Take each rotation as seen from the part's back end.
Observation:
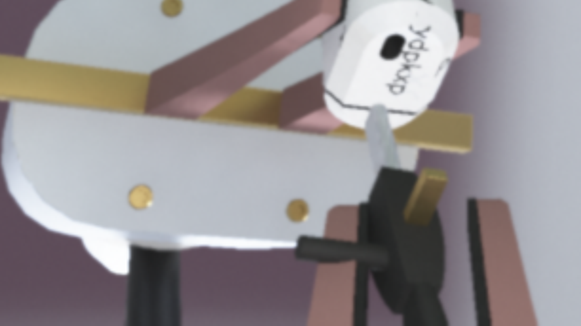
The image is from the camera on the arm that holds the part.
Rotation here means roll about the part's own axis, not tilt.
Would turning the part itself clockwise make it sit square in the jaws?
No

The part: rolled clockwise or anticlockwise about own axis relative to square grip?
Clockwise
